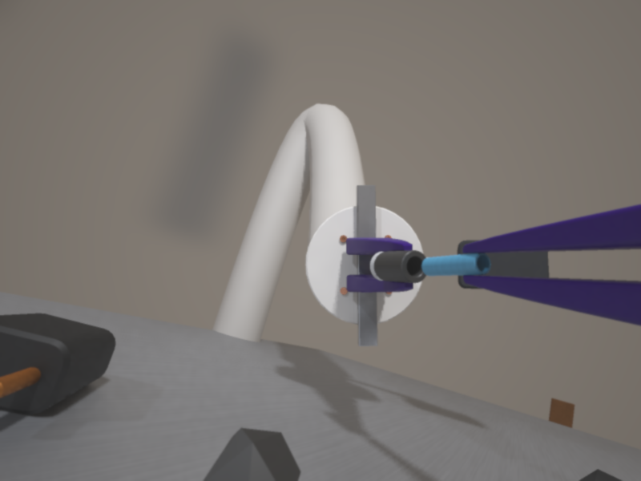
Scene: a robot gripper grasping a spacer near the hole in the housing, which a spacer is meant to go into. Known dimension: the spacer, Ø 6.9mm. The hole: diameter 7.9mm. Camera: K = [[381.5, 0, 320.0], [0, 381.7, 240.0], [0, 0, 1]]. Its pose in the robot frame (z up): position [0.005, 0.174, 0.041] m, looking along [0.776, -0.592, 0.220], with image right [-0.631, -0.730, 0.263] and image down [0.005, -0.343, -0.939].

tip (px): x=429, y=266
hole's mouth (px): x=415, y=266
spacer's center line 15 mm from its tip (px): x=458, y=265
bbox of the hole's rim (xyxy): [407, 256, 424, 276]
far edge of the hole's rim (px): x=424, y=266
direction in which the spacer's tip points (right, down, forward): [-0.39, 0.10, 0.91]
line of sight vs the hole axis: 36.1 degrees
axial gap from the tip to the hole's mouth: 6.3 mm
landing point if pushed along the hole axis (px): x=419, y=266
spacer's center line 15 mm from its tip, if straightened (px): x=458, y=267
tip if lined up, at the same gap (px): x=426, y=266
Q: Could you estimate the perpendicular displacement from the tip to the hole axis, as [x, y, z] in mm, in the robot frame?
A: [0.5, 1.4, -0.5]
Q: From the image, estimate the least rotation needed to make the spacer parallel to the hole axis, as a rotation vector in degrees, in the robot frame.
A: [-1, -3, 0]
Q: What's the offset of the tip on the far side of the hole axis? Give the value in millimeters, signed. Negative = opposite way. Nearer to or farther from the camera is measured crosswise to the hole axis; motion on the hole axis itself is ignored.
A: 1.6
